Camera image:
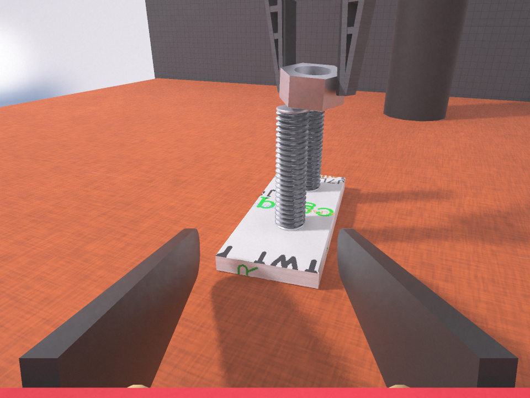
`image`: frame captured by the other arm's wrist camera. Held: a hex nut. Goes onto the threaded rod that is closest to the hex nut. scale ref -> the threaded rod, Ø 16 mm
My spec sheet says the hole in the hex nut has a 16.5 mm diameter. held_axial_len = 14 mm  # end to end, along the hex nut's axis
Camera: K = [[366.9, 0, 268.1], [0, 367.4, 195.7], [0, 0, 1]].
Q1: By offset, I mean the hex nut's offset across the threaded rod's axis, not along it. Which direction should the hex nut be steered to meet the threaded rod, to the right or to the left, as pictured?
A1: It should be steered to the left.
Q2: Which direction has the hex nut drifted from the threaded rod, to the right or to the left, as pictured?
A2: It has drifted to the right.
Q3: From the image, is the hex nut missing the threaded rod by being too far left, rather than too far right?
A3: No
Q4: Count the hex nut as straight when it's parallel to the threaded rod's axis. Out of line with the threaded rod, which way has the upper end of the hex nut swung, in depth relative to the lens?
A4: Toward the lens
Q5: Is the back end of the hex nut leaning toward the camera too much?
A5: Yes
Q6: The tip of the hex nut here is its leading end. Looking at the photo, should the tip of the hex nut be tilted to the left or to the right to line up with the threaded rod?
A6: To the right.
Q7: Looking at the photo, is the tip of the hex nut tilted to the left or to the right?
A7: To the left.
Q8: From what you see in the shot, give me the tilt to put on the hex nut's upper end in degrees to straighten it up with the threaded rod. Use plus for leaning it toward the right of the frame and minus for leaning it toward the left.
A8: -2°
